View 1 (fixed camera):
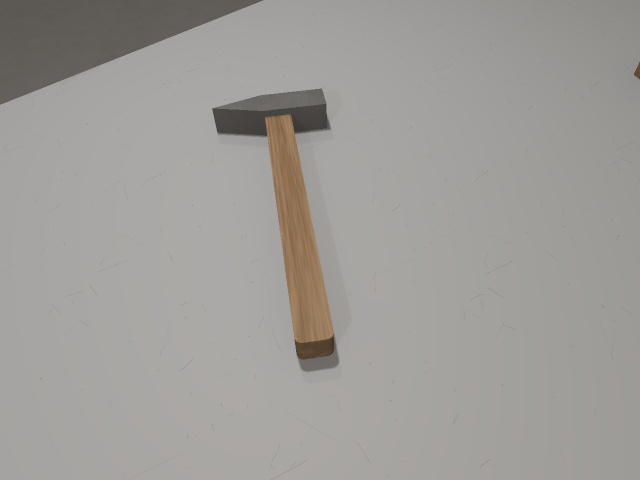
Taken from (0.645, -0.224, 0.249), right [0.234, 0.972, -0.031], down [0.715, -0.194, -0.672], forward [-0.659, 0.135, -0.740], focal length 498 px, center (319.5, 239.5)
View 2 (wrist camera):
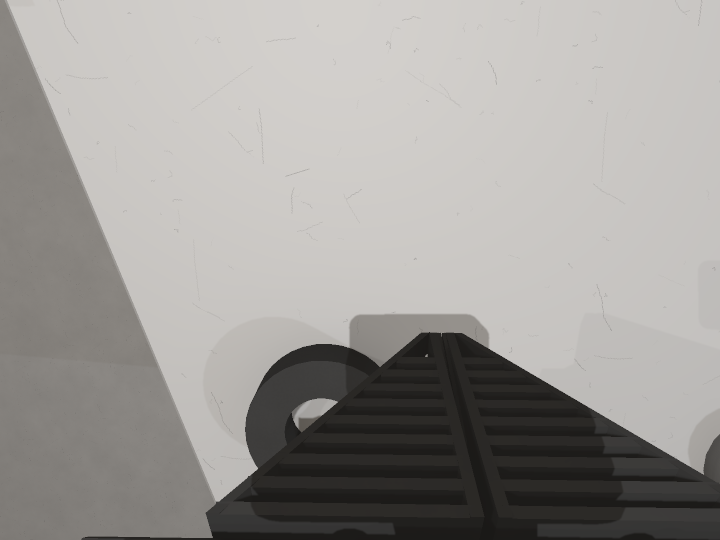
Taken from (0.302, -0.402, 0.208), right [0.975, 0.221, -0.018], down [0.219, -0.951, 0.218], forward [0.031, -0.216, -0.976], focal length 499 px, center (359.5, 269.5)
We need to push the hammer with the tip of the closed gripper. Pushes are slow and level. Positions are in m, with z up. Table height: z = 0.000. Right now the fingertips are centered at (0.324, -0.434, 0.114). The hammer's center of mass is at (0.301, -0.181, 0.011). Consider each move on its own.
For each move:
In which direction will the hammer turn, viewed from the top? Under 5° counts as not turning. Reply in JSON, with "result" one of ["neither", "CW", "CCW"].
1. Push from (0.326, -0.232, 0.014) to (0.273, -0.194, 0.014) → {"result": "CW"}
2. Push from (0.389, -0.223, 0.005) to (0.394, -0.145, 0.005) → {"result": "CCW"}
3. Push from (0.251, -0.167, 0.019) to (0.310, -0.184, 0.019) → {"result": "neither"}
